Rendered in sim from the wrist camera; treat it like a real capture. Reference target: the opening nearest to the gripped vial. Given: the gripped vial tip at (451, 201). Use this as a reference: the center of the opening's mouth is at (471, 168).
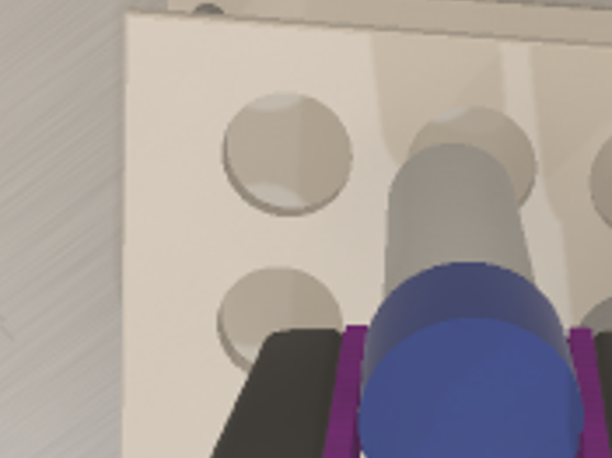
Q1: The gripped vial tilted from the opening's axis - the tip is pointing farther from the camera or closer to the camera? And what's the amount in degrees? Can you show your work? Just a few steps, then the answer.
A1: Tip at (451, 201)
50 mm back along its center line: (469, 398)
If it were straight, that would be at (442, 399)
The difference has a component of 1.3 px closer to the camera
At about 11.15 px/mm, that's 1.3 / 11.15 = 0.1 mm
Its rear end leans asin(0.1 / 50) = 0° that way
Answer: 0°
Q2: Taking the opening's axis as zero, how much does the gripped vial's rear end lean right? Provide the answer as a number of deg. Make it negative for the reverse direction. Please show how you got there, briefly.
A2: Tip at (451, 201)
50 mm back along its center line: (469, 398)
If it were straight, that would be at (442, 399)
The difference has a component of 27.3 px right
At about 12.24 px/mm, that's 27.3 / 12.24 = 2.2 mm
Its rear end leans asin(2.2 / 50) = 3° that way, so its tip points left
Answer: 3
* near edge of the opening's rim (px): (473, 105)
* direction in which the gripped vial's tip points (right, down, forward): [-0.05, -0.26, 0.97]
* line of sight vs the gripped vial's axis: 19°
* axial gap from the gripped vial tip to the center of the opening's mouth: 5.1 mm
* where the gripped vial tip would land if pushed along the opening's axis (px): (452, 187)
